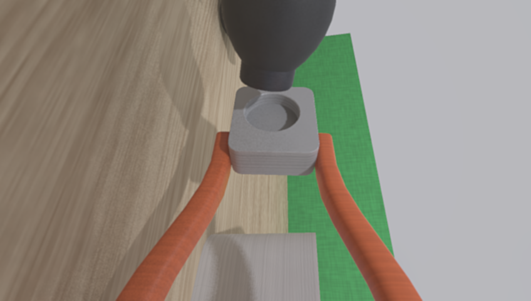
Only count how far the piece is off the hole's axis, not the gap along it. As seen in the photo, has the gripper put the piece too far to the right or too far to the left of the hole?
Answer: It has put it too far to the left.
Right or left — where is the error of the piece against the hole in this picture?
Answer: Left
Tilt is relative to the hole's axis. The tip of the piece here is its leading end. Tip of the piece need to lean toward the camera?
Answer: No
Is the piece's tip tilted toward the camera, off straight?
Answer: Yes.
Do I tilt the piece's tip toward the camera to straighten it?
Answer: No.
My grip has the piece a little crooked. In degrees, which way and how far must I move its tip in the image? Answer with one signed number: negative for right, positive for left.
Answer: -8.9°
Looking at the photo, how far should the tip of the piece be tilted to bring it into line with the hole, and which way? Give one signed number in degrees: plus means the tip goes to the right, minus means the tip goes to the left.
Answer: 8.9°
